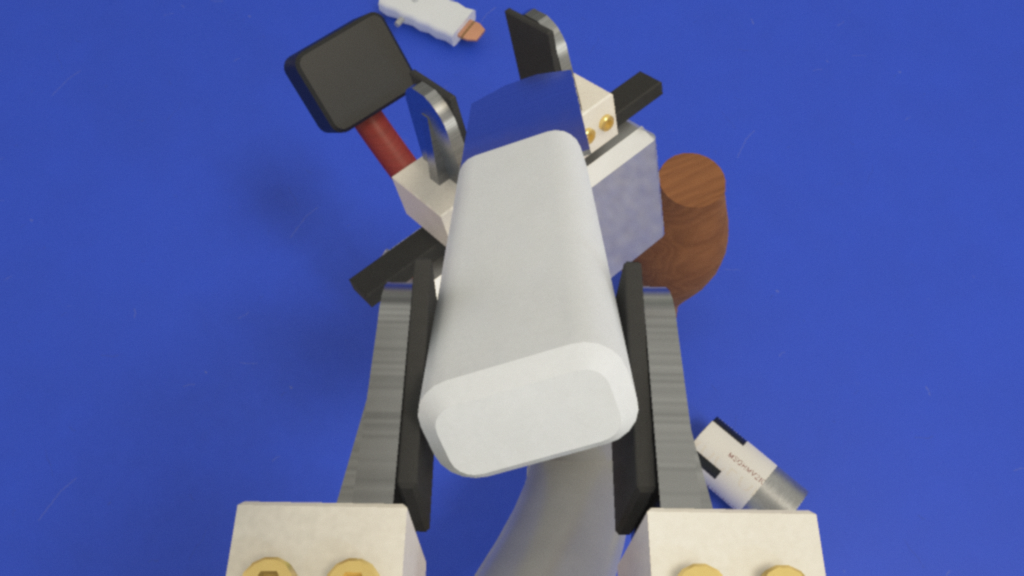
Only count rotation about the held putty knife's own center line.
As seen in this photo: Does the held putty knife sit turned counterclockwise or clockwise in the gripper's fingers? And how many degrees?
Counterclockwise, 20 degrees
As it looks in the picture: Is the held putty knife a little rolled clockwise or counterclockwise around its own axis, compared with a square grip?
Counterclockwise
